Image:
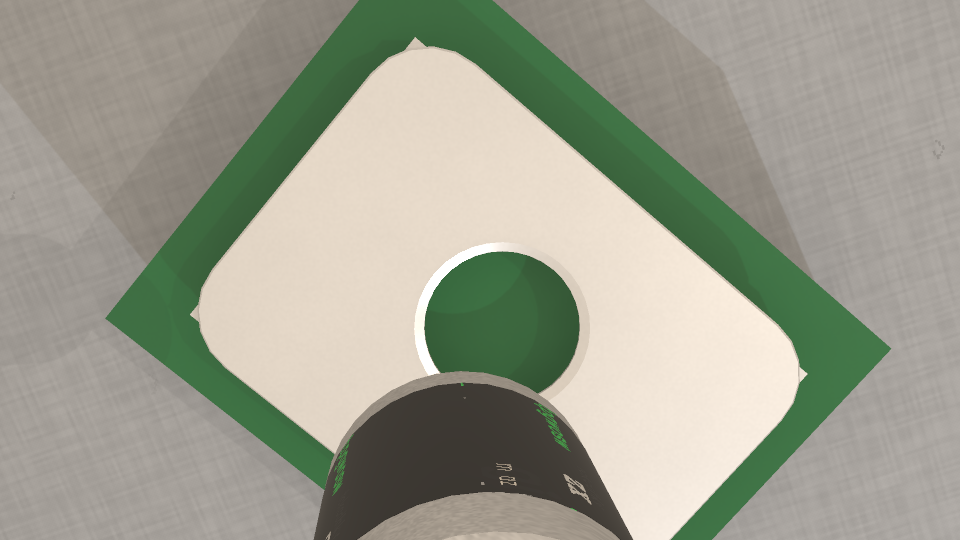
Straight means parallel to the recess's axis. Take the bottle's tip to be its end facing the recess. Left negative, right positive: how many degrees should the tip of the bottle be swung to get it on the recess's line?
4°

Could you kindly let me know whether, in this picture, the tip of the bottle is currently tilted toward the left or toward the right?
The tip is tilted toward the left.

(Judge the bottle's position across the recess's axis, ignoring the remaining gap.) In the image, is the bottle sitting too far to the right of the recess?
No
